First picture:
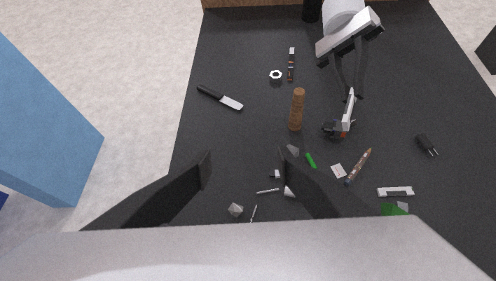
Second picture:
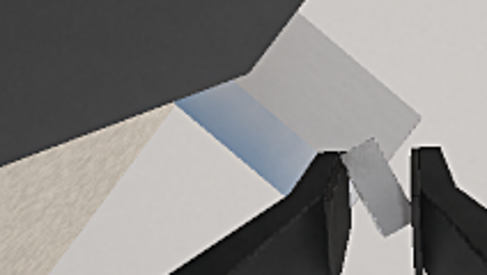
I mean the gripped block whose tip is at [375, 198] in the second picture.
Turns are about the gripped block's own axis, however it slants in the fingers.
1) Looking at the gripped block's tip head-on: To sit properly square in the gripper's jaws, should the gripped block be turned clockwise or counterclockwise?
counterclockwise
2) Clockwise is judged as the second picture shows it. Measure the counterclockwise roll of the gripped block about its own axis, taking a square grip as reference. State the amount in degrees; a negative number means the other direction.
+26
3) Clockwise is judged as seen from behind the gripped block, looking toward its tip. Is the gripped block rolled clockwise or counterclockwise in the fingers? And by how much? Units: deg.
counterclockwise, 26°
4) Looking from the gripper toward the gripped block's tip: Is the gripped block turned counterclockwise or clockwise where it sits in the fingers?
counterclockwise
